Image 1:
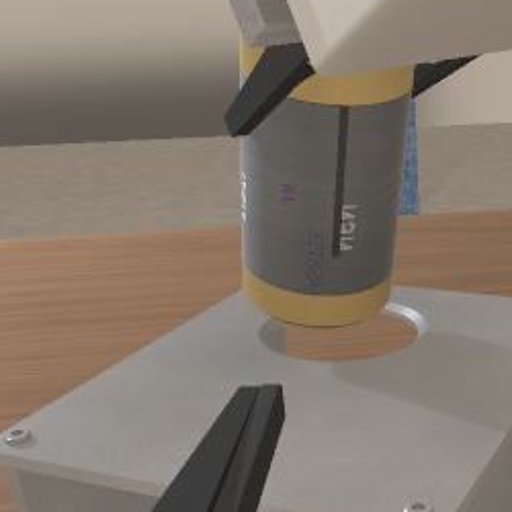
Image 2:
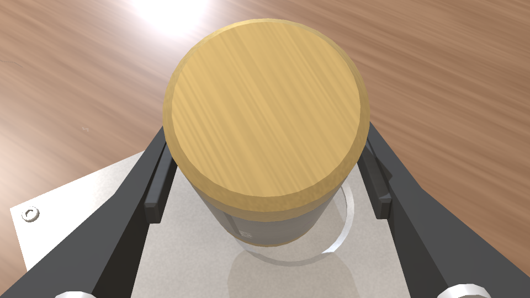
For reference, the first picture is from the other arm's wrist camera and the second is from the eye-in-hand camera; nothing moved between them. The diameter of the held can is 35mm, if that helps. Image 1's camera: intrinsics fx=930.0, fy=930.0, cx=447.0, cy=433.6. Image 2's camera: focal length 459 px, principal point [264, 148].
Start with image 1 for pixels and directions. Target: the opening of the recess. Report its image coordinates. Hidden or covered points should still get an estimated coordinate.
[343, 327]

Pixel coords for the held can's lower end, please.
[317, 292]

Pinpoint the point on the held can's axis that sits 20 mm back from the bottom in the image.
[320, 216]

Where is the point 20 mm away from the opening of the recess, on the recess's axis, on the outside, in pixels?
[337, 249]

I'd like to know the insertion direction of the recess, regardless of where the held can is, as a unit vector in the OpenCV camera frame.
[0.02, 0.88, 0.47]

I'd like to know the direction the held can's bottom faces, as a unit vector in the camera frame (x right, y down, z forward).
[-0.13, 0.77, 0.63]

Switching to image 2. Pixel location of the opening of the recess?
[288, 202]

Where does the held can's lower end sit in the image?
[267, 188]

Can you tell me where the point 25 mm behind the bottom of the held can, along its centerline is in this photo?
[267, 167]

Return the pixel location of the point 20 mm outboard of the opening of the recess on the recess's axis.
[292, 172]

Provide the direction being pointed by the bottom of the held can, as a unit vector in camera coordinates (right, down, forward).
[0.01, 0.29, 0.96]

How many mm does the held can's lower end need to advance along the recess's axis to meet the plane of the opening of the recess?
10.9 mm

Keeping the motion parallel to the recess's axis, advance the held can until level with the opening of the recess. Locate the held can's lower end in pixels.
[267, 203]

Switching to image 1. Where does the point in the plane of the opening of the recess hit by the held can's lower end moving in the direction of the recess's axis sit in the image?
[321, 335]

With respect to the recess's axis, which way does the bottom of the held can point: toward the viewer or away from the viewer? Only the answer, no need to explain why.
away

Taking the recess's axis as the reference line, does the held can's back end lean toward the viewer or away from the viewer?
toward

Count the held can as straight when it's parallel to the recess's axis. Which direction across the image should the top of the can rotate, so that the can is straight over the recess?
Left

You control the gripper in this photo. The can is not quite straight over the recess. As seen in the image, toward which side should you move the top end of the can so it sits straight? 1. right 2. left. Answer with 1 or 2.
2

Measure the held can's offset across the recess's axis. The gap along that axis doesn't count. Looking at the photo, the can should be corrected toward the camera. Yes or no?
No
